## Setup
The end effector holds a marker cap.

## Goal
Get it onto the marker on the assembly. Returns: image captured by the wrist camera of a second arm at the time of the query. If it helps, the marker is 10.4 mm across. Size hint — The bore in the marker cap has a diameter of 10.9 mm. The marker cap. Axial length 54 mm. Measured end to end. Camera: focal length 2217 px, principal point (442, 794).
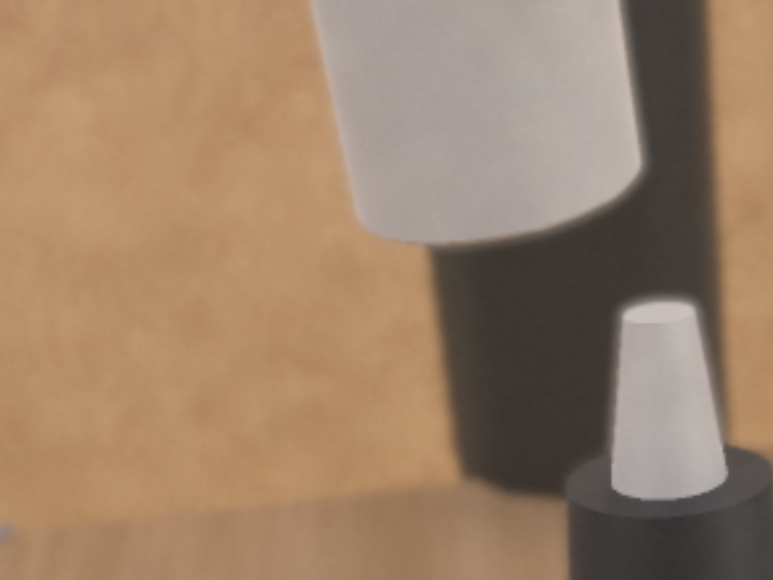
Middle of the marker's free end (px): (658, 312)
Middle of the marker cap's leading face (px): (499, 193)
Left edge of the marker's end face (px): (622, 315)
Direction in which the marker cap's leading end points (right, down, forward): [0.19, 0.82, 0.54]
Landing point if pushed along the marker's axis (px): (507, 284)
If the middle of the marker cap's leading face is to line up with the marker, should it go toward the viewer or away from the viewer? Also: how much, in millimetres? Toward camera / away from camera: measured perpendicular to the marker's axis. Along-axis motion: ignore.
6.6 mm toward
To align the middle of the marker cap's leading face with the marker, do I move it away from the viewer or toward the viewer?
Toward
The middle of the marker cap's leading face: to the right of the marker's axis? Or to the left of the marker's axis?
Left
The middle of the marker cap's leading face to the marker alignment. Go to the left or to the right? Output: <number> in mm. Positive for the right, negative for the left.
6.6
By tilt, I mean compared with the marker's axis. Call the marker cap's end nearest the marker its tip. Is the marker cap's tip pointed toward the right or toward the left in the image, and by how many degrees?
Toward the right, 5°
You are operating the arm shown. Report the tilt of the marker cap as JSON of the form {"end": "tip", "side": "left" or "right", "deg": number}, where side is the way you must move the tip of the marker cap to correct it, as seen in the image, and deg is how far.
{"end": "tip", "side": "left", "deg": 5}
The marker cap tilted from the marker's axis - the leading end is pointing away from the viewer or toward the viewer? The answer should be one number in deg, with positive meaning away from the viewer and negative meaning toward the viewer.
5
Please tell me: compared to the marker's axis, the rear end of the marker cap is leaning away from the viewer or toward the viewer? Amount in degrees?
5 degrees toward
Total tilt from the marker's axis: 6 degrees
